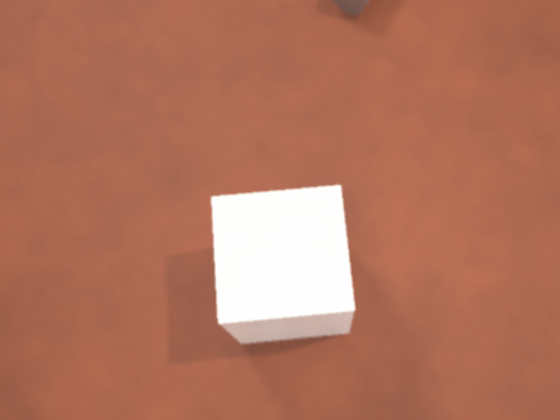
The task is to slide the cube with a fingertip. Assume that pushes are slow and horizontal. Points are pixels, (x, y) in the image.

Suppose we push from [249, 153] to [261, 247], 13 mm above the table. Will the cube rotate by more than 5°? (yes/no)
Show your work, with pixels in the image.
In the image, it goes mostly down.
The center of mass is at [286, 271]. Projected to the push's height, it's at [289, 280].
The push's line passes left of the center of mass.
Pushing down, left of the center of mass, turns it counterclockwise.
Answer: yes
